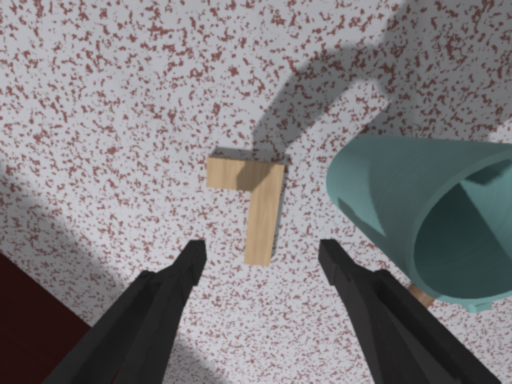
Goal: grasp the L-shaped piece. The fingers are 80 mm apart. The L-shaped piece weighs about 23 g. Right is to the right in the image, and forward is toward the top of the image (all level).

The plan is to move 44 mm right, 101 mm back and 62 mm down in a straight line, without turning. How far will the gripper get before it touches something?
About 113 mm
